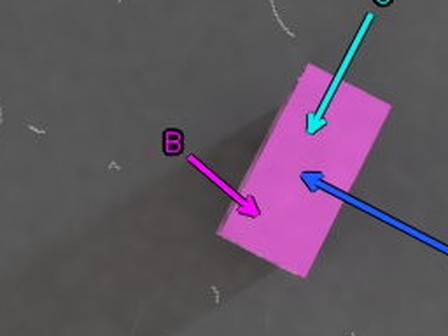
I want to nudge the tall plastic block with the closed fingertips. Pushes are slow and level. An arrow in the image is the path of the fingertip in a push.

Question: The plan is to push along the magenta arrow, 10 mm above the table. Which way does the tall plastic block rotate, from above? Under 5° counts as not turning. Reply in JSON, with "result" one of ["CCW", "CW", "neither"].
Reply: {"result": "CCW"}
